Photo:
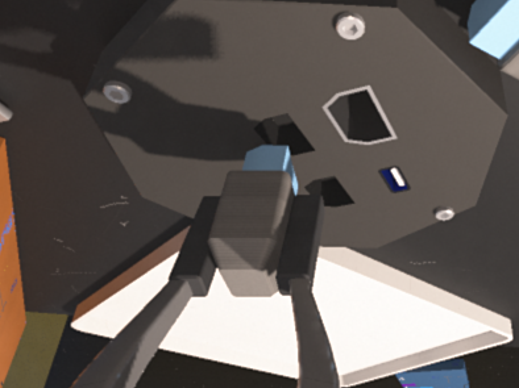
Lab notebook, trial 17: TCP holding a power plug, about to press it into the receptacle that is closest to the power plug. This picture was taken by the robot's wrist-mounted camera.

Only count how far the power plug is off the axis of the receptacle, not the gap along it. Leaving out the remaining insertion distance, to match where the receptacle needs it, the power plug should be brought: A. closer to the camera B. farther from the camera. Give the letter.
A
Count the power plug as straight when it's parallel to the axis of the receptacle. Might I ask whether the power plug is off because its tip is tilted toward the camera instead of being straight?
No
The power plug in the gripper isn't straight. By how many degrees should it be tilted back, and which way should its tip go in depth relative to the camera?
5°, tip toward the camera
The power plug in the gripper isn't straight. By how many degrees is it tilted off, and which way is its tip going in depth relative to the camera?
5°, tip away from the camera
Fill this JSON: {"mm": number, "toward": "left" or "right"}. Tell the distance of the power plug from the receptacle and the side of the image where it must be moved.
{"mm": 2, "toward": "right"}
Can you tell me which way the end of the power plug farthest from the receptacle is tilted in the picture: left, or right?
Left
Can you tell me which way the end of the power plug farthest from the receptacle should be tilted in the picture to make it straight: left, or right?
Right
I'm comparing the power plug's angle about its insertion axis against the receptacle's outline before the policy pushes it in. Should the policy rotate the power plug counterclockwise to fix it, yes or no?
Yes.
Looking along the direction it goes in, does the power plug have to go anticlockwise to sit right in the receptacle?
Yes
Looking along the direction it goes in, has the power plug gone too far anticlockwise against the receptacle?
No
